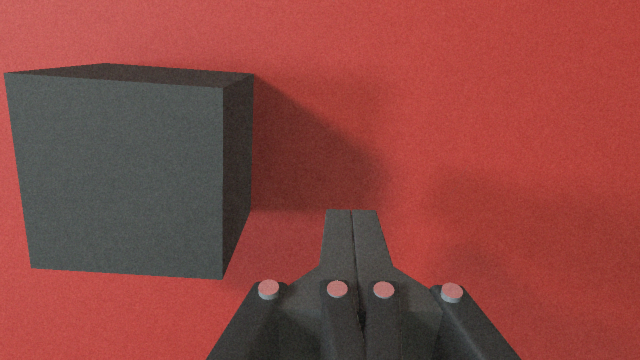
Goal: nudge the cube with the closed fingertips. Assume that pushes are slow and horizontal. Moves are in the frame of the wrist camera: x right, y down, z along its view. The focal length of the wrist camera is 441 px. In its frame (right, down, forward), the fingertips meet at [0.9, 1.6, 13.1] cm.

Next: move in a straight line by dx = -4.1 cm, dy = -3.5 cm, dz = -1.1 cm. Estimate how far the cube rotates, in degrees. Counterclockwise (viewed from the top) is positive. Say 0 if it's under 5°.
19
